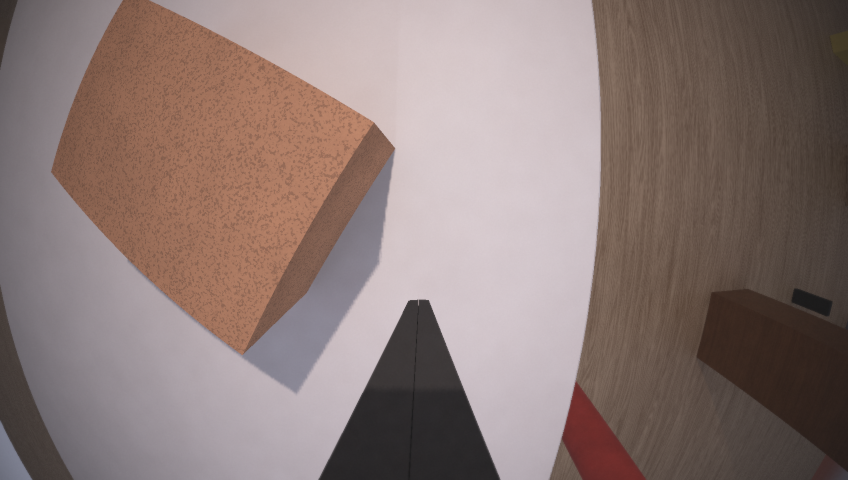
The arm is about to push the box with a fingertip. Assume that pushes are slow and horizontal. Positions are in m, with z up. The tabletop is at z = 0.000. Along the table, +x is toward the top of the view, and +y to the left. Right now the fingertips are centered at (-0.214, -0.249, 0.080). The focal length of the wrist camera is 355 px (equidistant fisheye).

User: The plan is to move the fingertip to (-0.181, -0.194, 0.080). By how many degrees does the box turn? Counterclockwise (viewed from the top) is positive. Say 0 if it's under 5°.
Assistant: 0

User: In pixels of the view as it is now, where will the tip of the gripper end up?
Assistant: (274, 217)

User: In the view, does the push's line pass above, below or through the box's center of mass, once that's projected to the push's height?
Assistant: Through it
